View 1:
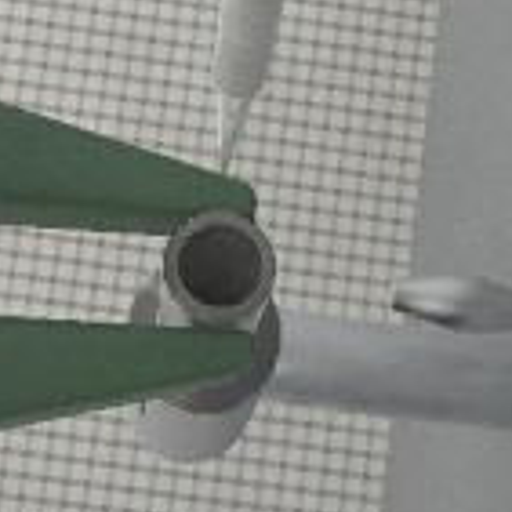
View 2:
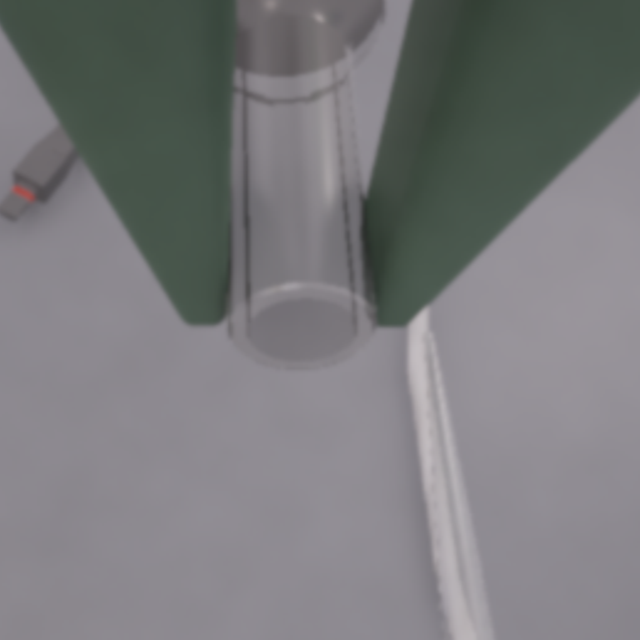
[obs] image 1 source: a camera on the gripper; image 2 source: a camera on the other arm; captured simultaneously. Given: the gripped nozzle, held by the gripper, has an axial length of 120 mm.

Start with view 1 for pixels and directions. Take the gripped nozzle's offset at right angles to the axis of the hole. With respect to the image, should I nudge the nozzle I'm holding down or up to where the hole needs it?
down
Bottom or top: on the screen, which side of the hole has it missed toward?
top
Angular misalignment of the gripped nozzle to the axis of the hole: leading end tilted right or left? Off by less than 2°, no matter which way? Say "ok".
ok
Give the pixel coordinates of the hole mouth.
x=219, y=265
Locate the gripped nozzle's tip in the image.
x=223, y=170
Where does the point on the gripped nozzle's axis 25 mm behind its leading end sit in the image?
x=231, y=118
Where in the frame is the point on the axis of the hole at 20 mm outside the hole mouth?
x=227, y=231
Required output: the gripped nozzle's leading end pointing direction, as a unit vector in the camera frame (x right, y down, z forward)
[-0.03, 0.42, 0.91]
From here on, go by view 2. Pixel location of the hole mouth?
x=301, y=331
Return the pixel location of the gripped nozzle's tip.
x=428, y=334
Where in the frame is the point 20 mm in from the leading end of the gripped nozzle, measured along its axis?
x=449, y=495
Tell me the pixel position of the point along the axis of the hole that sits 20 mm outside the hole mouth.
x=310, y=493
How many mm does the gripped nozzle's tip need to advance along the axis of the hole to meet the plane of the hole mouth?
0 mm
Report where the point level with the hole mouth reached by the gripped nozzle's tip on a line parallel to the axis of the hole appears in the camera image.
x=427, y=333
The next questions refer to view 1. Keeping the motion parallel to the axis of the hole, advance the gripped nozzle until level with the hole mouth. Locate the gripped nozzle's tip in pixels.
x=222, y=171
